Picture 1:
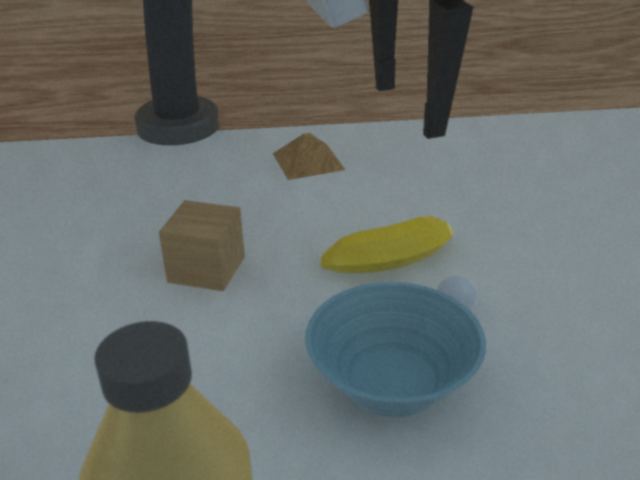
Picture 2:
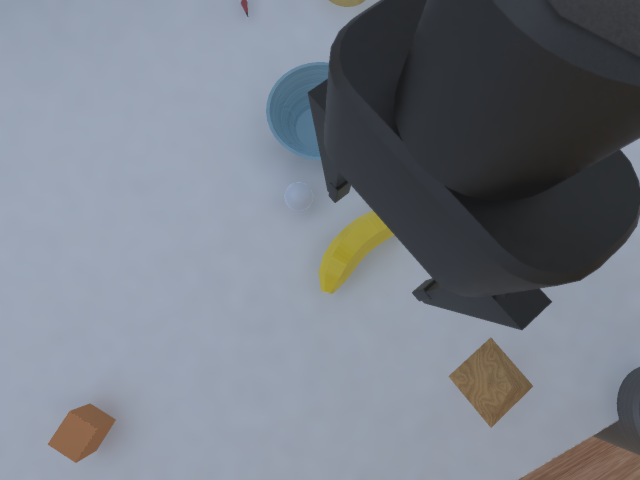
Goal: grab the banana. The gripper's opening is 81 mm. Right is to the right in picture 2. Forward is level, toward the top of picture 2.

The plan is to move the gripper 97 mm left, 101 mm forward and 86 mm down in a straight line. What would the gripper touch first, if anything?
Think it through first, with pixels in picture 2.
Path of the gripper's tip: (379, 240) to (262, 161)
Height above the table: 121 mm to 35 mm
Nothing is in the way.
Answer: Nothing
